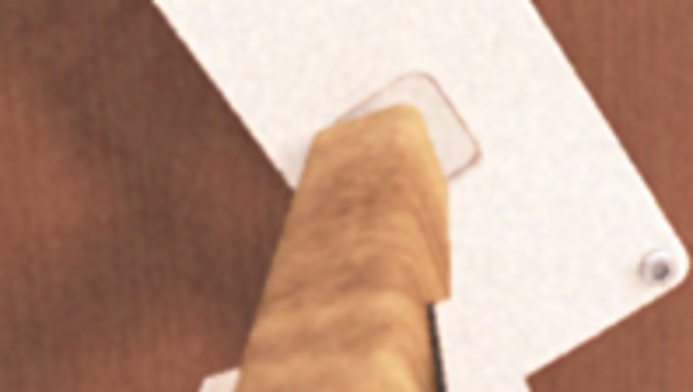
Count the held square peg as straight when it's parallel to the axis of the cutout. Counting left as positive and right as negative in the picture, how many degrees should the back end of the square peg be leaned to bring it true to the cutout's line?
-4°
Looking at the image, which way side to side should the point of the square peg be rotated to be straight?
Left
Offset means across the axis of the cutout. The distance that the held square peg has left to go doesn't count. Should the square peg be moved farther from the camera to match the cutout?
No
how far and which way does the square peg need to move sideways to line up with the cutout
4 mm right
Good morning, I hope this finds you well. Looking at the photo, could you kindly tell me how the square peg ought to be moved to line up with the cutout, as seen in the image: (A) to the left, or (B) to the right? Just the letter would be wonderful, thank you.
B
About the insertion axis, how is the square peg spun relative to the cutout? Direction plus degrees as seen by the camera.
CW 14°
